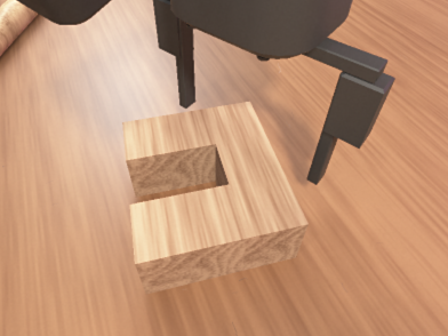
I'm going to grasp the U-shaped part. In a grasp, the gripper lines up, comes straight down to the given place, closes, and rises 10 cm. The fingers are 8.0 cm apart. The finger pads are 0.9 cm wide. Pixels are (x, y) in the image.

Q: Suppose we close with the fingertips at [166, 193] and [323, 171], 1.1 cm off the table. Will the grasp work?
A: Yes.
